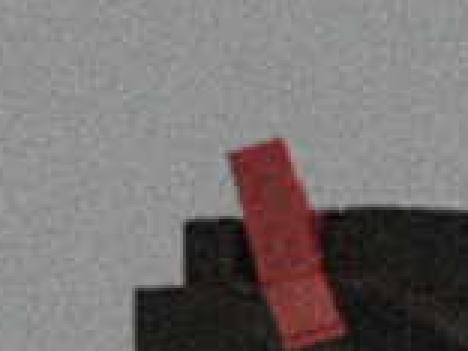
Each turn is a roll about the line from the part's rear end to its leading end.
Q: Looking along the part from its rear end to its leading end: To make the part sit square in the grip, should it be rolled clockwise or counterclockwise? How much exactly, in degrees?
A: counterclockwise, 19 degrees

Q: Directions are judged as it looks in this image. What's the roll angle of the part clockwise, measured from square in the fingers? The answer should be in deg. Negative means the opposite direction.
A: -19

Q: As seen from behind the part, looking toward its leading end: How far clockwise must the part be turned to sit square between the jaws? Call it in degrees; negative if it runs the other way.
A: -19

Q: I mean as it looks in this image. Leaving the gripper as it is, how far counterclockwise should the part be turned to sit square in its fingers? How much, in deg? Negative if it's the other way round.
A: -19
